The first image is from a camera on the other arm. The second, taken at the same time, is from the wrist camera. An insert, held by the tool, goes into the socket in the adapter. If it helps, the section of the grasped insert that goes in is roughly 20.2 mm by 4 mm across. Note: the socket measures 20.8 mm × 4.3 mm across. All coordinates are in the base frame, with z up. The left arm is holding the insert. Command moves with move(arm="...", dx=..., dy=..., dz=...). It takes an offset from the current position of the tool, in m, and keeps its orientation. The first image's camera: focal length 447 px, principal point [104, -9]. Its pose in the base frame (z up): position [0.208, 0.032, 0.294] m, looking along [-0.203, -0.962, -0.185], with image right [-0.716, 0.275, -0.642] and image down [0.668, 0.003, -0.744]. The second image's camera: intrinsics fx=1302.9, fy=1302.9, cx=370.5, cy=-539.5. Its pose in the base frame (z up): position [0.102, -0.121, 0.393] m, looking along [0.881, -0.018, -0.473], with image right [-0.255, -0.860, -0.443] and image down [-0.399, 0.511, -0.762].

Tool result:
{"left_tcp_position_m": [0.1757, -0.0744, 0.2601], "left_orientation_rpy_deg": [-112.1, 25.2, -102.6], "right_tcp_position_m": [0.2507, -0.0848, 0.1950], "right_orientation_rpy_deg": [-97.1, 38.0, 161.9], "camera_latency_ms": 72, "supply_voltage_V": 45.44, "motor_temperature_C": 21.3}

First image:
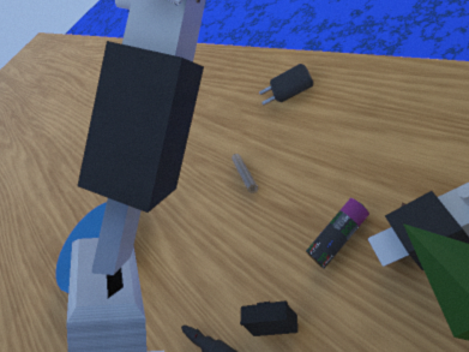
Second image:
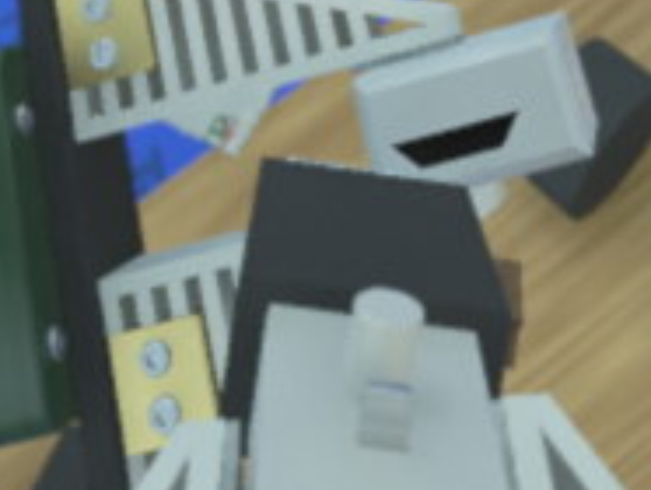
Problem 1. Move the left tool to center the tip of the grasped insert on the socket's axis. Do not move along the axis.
move(arm="left", dx=-0.0028, dy=-0.0142, dz=-0.0023)
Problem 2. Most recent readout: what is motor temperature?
21.3 C
